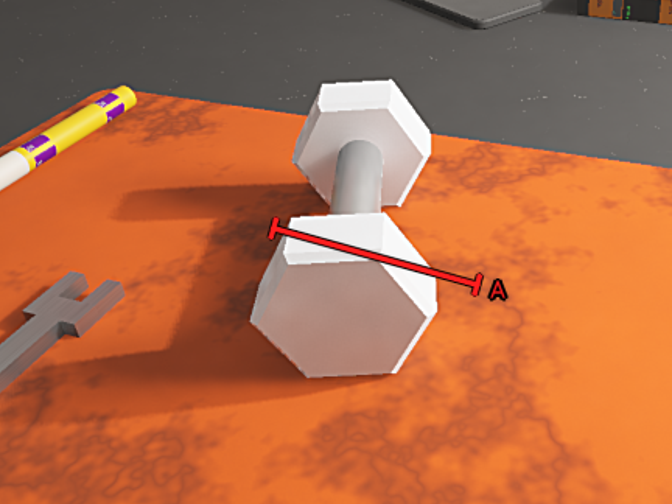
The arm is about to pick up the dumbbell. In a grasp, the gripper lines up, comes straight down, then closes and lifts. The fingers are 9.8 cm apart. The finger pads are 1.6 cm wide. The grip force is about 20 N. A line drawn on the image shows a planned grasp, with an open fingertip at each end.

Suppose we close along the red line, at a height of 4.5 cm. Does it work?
No.
